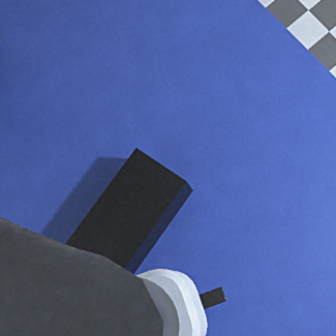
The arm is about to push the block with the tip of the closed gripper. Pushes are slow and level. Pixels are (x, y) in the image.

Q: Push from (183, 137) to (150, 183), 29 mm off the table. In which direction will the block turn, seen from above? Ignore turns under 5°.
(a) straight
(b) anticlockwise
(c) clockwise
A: a
